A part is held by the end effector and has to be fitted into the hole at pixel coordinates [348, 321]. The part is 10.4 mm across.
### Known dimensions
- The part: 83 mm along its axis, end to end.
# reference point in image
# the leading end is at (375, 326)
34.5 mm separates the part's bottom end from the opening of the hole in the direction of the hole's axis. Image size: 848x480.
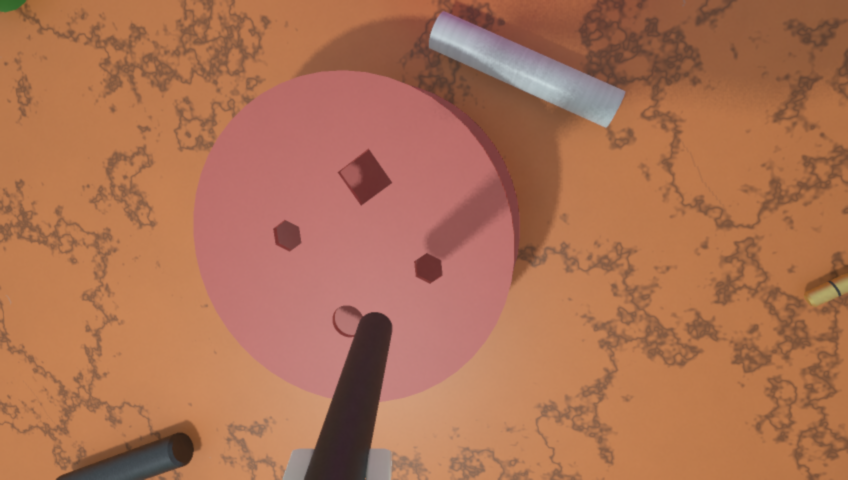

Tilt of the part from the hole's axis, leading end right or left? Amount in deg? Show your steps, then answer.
Leading end at (375, 326)
50 mm back along its center line: (350, 419)
If it were straight, that would be at (303, 409)
The difference has a component of 45.6 px right
At about 4.48 px/mm, that's 45.6 / 4.48 = 10.2 mm
Its tail end leans asin(10.2 / 50) = 12° that way, so its leading end points left
So: left, 12°
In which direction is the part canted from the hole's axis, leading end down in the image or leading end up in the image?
up
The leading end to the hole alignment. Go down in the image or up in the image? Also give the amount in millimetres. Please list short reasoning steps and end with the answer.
Leading end at (375, 326), hole at (348, 321)
Gap along the axis ≈ 34.5 mm
Pushed straight in, it lands at (404, 293)
Its miss has a component of 32.1 px up in the image
Scale that way ≈ 2.58 px/mm
Offset = 32.1 / 2.58 = 12.4 mm
So: down, 12.4 mm
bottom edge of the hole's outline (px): (348, 337)
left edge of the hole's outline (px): (332, 320)
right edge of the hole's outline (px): (364, 322)
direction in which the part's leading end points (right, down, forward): [0.00, -0.24, 0.97]
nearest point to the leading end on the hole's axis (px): (309, 358)
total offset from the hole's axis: 25.4 mm
